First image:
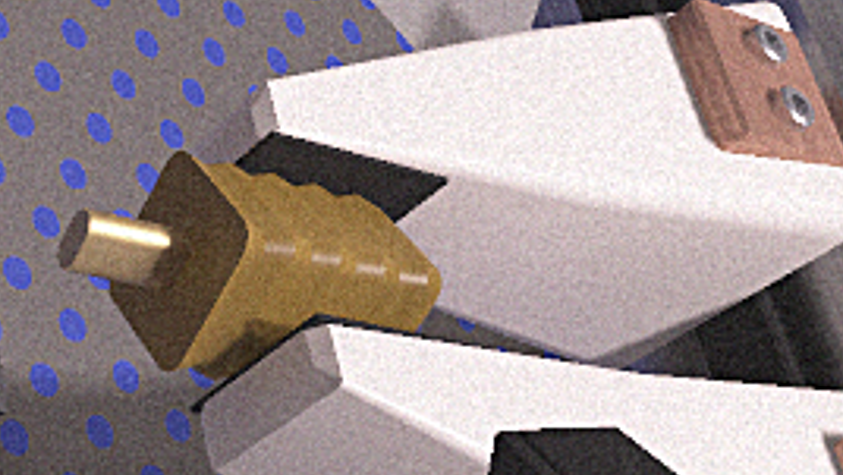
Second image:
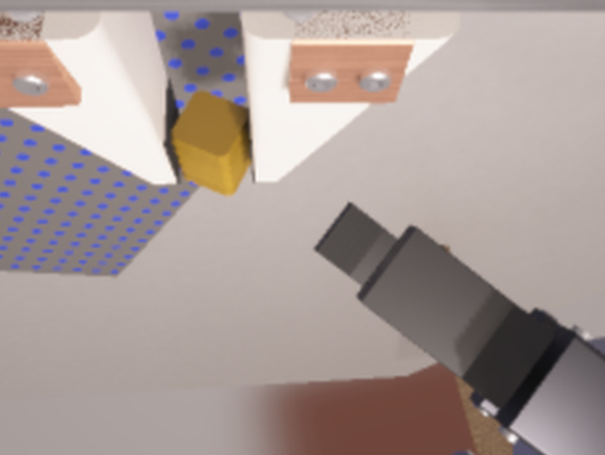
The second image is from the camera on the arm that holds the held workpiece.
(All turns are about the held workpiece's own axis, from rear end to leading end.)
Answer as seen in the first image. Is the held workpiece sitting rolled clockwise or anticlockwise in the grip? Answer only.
anticlockwise

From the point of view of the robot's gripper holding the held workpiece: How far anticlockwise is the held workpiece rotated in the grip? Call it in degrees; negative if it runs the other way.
-26

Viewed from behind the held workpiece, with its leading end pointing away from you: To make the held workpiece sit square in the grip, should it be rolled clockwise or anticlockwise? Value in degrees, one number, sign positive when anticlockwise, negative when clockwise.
26

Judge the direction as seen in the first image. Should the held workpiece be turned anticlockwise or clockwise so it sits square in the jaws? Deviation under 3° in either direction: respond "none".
clockwise

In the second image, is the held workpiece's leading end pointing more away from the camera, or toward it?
away
